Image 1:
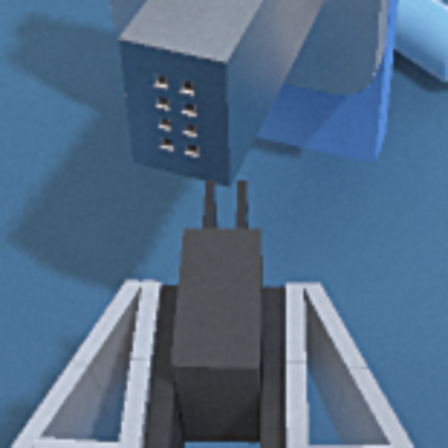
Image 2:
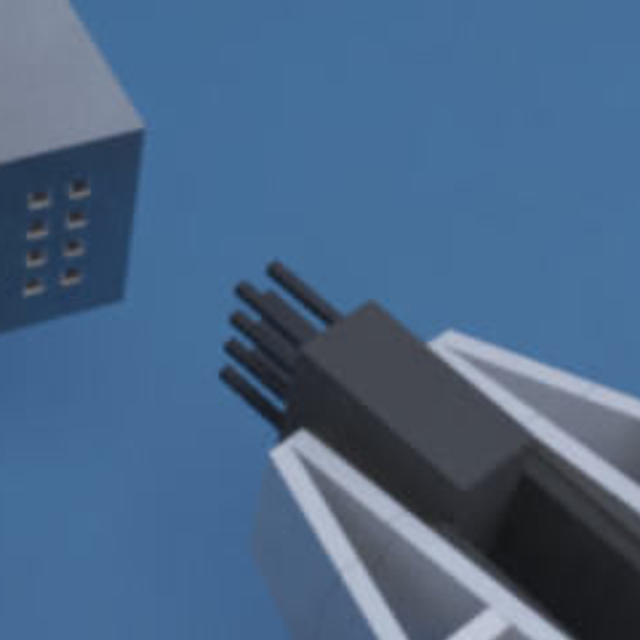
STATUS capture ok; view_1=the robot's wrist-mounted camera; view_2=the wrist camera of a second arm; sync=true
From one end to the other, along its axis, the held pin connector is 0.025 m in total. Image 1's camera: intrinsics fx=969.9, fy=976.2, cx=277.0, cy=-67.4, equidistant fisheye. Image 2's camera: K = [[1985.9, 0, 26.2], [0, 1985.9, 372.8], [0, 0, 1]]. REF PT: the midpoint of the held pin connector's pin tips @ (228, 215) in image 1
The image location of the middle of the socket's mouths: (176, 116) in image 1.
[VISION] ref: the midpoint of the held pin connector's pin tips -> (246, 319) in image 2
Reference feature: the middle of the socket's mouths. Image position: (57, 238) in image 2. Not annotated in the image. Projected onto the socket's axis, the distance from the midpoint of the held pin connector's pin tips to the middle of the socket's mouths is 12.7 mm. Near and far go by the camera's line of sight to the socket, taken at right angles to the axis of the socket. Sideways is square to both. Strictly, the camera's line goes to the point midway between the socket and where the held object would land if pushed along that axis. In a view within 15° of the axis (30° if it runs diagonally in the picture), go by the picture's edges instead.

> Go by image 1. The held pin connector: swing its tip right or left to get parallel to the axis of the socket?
right
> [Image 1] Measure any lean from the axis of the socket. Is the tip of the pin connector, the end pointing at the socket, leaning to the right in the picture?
No
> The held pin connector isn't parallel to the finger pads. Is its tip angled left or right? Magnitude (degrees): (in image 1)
0°
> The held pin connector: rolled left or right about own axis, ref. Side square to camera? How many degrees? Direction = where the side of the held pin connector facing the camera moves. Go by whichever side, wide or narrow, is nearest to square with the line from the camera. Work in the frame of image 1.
left, 4°
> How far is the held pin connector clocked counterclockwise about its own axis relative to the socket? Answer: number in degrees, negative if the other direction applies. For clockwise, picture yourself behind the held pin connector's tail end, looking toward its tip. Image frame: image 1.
0
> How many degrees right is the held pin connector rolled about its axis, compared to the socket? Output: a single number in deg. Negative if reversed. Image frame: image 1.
0
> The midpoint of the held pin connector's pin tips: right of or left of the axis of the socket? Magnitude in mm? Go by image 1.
right, 11.1 mm
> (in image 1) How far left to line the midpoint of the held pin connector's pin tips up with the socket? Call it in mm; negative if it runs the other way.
11.1
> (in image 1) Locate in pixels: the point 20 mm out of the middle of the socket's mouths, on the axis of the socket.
(107, 228)
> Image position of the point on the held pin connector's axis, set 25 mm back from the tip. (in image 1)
(219, 403)
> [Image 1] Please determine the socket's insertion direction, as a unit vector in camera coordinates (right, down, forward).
[0.31, -0.49, 0.82]
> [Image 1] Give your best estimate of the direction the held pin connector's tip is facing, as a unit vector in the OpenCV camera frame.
[0.00, -0.52, 0.85]
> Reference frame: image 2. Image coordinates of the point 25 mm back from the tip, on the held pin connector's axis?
(473, 518)
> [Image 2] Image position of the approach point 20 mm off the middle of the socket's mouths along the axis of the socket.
(154, 415)
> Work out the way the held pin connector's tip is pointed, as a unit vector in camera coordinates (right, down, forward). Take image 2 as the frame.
[-0.64, -0.61, 0.47]
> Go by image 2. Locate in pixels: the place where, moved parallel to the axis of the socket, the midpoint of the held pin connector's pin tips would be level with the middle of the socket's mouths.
(182, 213)
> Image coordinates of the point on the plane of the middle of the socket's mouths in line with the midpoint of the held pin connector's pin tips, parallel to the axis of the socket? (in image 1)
(263, 142)
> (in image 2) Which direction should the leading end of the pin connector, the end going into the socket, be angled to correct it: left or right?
right
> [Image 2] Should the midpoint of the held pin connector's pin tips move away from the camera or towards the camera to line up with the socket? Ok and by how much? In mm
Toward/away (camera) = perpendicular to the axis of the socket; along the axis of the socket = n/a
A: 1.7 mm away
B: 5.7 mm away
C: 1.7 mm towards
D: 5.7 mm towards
D
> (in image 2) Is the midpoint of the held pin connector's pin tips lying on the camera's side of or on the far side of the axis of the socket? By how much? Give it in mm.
far side, 5.7 mm
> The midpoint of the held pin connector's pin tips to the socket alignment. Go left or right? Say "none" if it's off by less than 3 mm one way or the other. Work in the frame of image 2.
left
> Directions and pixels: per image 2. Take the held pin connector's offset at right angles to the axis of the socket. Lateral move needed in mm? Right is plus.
-10.1 mm
